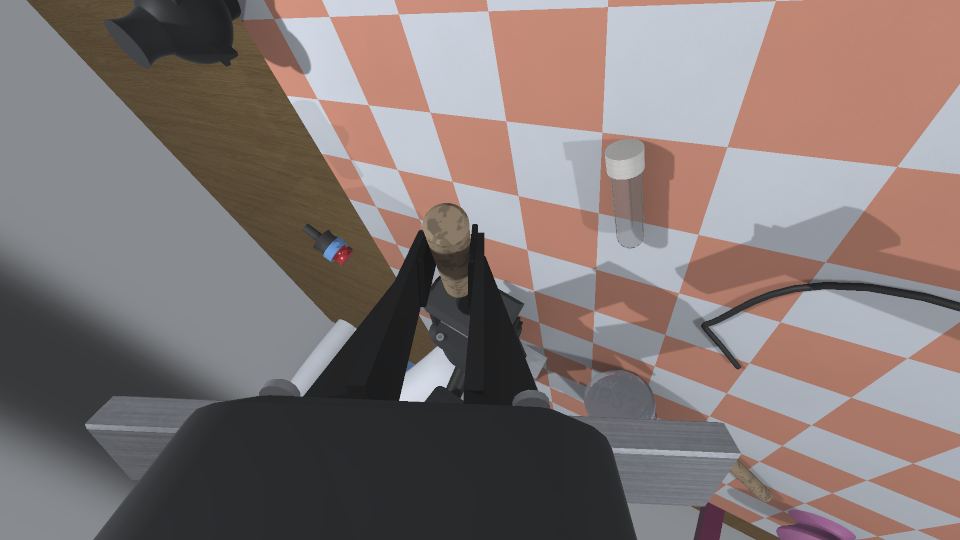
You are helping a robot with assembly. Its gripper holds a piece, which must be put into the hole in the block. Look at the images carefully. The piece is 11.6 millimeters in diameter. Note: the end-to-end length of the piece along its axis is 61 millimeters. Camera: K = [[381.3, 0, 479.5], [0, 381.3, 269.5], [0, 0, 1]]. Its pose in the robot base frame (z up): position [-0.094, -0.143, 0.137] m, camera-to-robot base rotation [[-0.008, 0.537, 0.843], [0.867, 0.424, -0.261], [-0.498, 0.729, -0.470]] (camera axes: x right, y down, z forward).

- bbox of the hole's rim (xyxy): [456, 288, 483, 314]
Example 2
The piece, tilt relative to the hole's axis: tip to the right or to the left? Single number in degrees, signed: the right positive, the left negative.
0.0
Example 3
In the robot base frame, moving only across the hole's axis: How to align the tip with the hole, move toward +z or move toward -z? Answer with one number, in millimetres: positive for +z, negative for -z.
0.4
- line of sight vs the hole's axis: 11.8°
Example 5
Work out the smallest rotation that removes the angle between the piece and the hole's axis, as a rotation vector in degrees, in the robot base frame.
[0, 0, 0]
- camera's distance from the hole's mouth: 17.1 cm
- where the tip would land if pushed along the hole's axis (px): [461, 294]
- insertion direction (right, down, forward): [0.00, 0.28, 0.96]
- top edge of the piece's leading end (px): [459, 273]
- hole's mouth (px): [470, 301]
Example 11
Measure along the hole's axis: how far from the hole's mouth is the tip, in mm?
Can't tell exactly from nearly end-on: about 13 to 31 mm. A look from the side would help.
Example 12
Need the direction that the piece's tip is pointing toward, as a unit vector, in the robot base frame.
[0.96, -0.13, -0.24]
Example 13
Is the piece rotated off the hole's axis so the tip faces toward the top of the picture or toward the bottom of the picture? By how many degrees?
0.0°
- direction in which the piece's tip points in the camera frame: [0.00, 0.28, 0.96]
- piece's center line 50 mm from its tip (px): [449, 238]
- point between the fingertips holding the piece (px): [453, 245]
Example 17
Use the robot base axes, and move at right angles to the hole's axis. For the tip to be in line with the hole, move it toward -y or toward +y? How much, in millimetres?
+y, 4.9 mm
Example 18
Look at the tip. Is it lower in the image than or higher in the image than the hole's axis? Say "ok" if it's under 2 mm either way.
higher
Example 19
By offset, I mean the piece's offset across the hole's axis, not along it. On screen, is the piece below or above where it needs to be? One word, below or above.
above
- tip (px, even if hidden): [458, 284]
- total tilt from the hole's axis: 0.0°
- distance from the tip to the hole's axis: 5.0 mm
